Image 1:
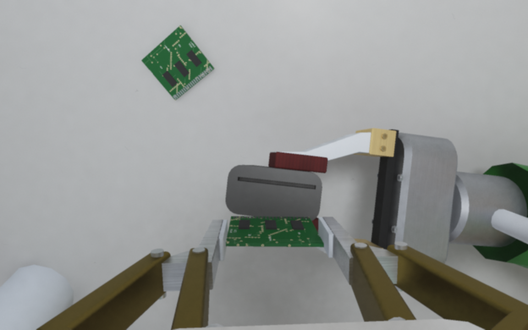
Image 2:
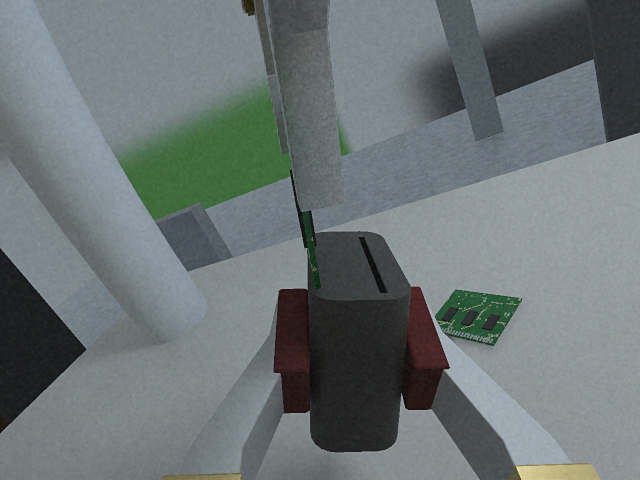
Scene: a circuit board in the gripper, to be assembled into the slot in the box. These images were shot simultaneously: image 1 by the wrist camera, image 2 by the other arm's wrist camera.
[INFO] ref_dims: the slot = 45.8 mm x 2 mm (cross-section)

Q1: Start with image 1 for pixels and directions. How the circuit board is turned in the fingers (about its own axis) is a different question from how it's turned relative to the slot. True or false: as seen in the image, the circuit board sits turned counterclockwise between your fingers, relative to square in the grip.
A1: False
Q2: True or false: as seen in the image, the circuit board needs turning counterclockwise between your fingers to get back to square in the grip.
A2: True
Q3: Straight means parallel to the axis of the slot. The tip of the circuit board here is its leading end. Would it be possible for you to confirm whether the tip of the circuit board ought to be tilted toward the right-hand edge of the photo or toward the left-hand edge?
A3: It ought to be tilted toward the right-hand edge.
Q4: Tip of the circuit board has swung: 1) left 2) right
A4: 1
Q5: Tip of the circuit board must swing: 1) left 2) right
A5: 2
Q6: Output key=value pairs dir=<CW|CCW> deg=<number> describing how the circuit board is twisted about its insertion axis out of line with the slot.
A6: dir=CCW deg=5
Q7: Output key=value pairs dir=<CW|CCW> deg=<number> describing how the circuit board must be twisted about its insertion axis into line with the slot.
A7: dir=CW deg=5
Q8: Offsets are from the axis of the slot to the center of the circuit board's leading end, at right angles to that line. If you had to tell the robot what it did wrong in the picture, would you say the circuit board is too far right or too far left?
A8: I'd say it's too far left.
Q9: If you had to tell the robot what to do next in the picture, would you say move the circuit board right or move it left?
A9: I'd say move it right.
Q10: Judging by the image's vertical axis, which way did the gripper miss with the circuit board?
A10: Down
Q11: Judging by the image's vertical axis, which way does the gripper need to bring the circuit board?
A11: Up
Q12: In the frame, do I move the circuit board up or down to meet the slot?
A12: up
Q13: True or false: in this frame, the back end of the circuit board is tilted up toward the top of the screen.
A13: False
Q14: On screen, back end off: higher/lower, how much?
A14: Lower, 9°
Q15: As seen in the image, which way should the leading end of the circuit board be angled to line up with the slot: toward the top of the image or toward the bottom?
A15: bottom
